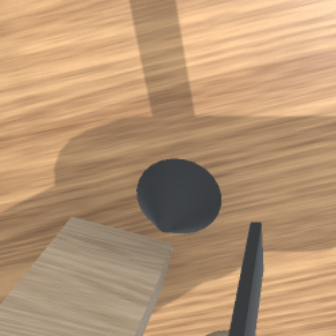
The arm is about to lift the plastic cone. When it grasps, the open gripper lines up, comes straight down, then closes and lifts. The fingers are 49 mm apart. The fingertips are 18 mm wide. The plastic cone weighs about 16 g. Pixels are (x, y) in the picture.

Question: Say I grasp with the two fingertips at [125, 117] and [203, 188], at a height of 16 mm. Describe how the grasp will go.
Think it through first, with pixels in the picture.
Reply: Way in: clear.
Between the pads: nothing. They close 1 mm to the side of it.
Answer: The fingers miss it, and close on air.
